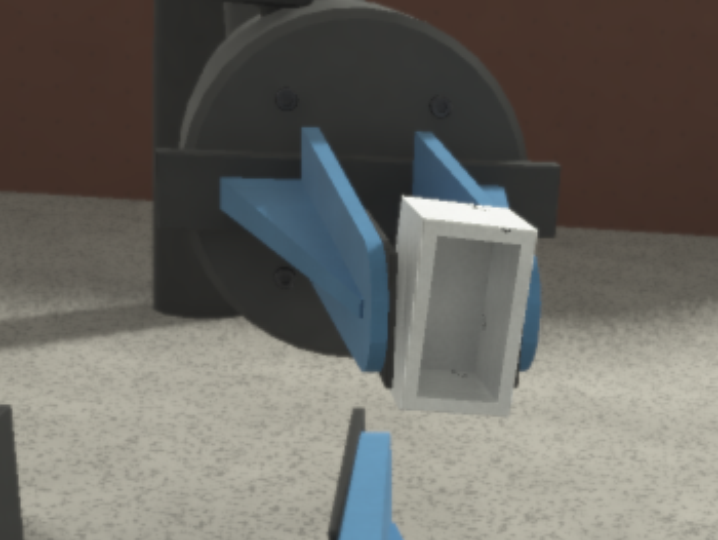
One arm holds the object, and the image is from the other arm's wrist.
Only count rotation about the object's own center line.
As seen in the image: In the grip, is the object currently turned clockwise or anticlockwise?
clockwise
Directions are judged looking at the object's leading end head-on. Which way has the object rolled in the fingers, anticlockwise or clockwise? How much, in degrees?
5° clockwise
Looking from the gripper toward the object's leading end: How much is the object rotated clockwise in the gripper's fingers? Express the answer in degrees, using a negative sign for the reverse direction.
-5
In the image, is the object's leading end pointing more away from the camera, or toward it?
toward
